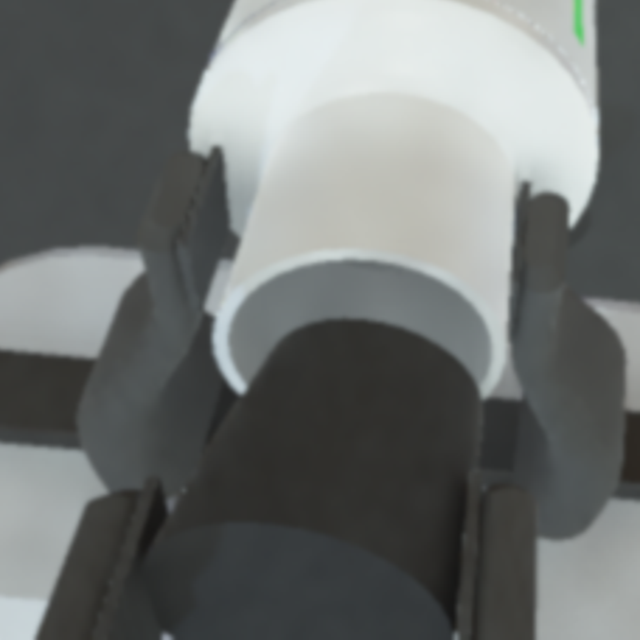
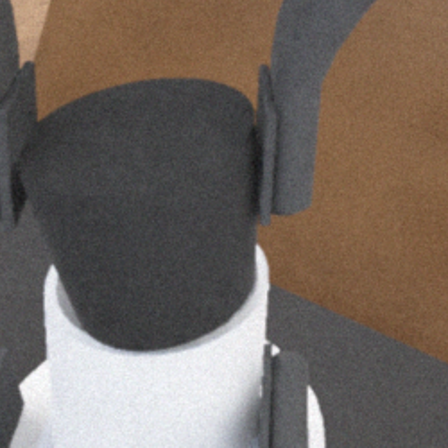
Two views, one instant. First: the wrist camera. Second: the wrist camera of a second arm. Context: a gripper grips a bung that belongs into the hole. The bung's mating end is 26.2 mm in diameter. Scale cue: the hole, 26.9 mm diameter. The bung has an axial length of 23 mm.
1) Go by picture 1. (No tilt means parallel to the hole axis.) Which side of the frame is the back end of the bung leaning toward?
Left
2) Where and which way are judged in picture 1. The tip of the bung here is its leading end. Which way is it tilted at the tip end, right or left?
right
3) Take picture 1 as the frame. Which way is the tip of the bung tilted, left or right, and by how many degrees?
Right, 9 degrees
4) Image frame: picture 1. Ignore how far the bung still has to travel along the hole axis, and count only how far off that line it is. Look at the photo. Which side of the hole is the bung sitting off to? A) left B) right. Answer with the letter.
B
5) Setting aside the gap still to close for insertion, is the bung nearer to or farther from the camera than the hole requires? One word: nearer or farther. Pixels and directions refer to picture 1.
farther
